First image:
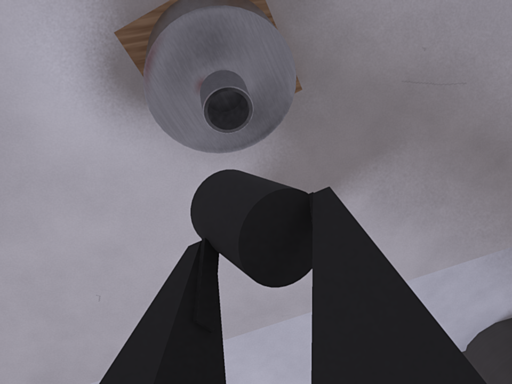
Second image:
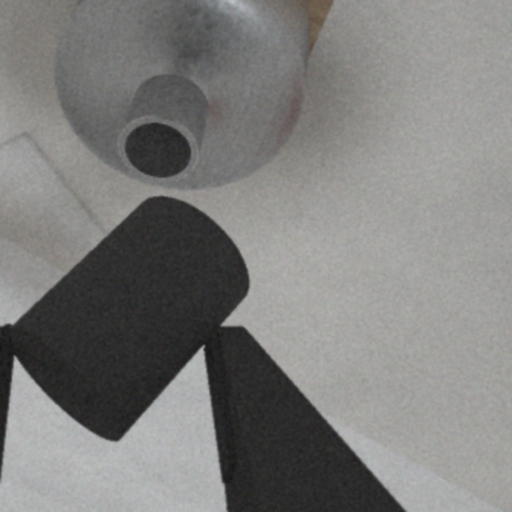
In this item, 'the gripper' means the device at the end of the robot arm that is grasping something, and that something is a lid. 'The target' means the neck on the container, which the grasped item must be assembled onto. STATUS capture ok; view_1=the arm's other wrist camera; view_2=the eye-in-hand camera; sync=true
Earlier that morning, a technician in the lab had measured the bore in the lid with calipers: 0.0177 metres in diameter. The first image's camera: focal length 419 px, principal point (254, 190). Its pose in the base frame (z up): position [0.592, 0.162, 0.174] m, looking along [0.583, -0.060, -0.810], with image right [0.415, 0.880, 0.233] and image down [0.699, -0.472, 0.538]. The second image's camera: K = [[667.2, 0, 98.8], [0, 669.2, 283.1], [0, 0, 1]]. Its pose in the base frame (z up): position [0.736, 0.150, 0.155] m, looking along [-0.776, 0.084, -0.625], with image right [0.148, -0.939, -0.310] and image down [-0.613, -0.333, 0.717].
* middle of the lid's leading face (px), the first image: (228, 208)
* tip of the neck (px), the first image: (228, 111)
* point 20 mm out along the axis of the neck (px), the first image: (236, 140)
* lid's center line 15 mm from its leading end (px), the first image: (253, 221)
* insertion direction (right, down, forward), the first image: [-0.16, -0.57, 0.80]
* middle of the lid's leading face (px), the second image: (191, 251)
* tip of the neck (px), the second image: (157, 151)
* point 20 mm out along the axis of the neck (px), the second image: (137, 219)
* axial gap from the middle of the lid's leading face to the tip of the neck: 33.7 mm
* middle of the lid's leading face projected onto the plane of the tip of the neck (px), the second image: (218, 123)
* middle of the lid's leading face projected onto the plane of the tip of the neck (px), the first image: (216, 148)

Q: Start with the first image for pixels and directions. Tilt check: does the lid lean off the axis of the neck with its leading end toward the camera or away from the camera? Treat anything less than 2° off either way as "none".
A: away

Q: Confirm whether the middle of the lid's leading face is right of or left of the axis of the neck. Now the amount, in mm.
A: left, 6.5 mm

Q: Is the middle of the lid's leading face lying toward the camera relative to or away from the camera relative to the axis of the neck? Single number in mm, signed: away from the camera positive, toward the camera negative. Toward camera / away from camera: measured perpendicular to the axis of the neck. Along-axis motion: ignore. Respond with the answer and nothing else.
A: 12.4

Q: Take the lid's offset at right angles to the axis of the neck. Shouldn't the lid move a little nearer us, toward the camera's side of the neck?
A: Yes

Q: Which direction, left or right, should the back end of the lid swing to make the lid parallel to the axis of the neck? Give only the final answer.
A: left

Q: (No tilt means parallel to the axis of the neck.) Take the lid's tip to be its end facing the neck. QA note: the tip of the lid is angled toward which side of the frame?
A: Left
